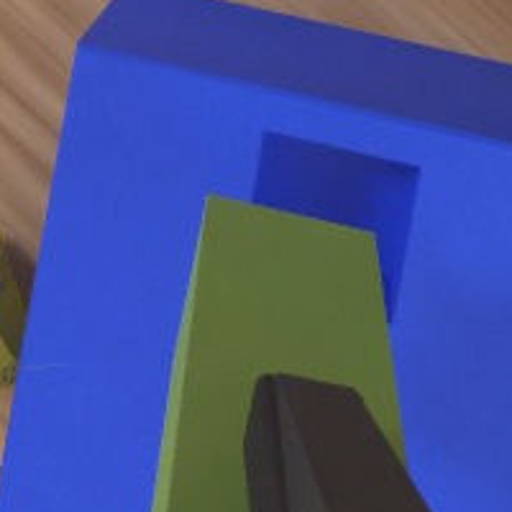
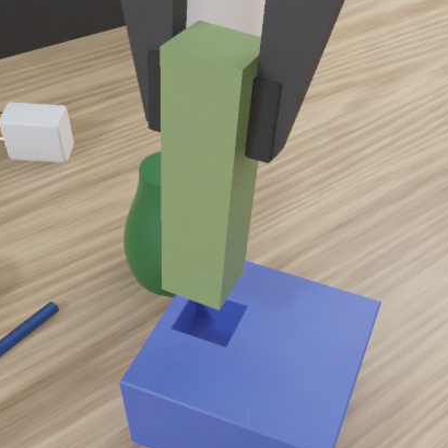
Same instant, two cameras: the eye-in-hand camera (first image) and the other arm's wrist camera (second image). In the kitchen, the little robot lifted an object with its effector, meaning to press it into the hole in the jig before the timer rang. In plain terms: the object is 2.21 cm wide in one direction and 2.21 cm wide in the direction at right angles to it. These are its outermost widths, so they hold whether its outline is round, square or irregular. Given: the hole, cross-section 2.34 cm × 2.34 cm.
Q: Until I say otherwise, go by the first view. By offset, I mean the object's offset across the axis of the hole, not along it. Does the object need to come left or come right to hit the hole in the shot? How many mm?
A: Right, 6 mm

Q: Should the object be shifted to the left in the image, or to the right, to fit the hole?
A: It should be shifted to the right.

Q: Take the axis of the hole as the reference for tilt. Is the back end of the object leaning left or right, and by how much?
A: Right, 4°

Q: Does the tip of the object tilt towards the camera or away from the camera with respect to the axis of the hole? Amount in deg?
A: 2° towards
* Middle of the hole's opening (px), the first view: [327, 227]
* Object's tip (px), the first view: [273, 294]
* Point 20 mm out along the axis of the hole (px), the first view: [321, 285]
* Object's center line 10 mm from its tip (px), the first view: [272, 333]
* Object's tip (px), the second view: [203, 280]
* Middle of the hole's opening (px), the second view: [210, 316]
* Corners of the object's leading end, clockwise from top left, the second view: [189, 253], [243, 272], [219, 310], [161, 289]
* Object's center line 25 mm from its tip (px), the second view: [207, 224]
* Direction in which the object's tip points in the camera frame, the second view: [-0.11, 0.67, 0.74]
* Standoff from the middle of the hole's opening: 26 mm
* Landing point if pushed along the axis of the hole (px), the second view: [204, 327]
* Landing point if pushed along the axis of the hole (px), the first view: [287, 218]

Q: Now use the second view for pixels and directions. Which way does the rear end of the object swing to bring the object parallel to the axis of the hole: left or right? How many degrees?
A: 3° left

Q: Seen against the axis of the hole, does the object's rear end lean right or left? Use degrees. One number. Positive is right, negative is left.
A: 3
